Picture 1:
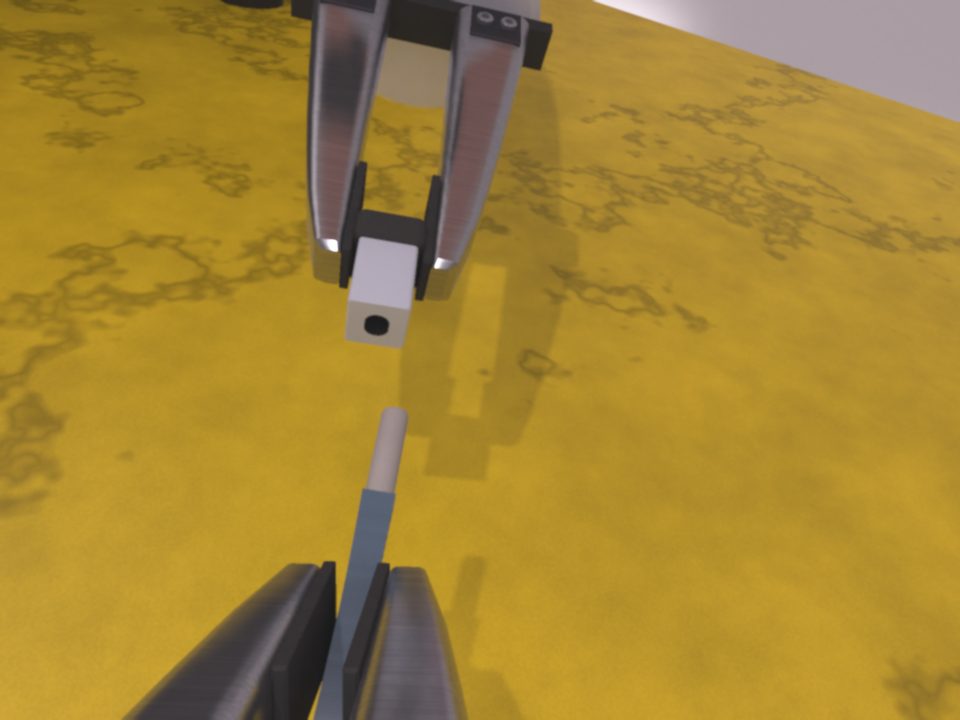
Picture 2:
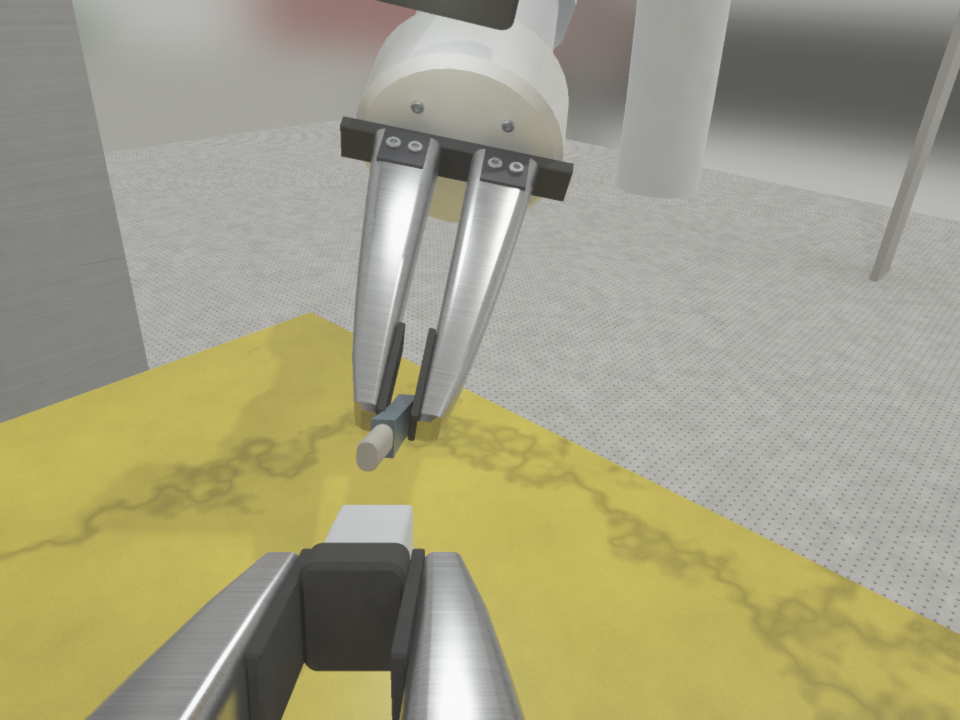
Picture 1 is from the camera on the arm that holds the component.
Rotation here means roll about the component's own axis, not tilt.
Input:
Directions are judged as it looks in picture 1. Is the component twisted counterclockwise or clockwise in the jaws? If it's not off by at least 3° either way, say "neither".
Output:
Clockwise
